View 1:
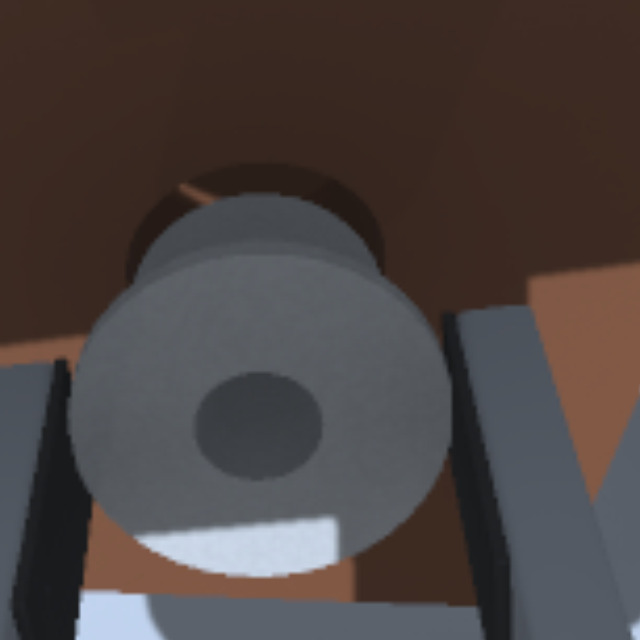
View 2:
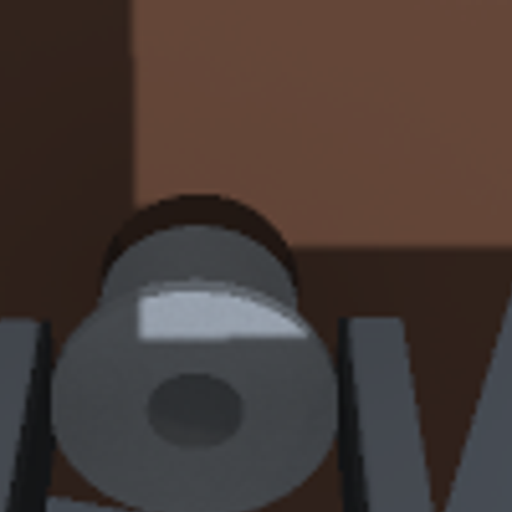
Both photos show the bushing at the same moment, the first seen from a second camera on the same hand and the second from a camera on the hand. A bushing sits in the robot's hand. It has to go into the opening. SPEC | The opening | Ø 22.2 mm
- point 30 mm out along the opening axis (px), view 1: (273, 534)
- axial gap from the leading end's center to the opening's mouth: 5.5 mm
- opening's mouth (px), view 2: (199, 288)
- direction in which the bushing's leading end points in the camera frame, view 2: [-0.04, -0.57, 0.82]
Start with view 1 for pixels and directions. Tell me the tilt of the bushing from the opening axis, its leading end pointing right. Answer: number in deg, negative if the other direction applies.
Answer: 1
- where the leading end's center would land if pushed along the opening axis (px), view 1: (253, 268)
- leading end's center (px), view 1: (256, 311)
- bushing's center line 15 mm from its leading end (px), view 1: (257, 408)
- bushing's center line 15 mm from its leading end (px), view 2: (196, 395)
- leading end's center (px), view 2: (198, 309)
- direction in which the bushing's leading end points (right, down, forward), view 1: [0.08, -0.62, 0.78]
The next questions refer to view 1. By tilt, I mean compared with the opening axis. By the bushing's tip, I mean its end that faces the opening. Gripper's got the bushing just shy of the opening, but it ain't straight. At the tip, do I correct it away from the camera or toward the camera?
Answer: Toward
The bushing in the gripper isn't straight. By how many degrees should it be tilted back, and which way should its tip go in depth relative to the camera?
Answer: 12°, tip toward the camera
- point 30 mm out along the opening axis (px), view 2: (187, 408)
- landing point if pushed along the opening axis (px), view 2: (200, 290)
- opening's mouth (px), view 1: (254, 270)
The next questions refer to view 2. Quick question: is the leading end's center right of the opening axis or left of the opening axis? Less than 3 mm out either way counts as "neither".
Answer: neither
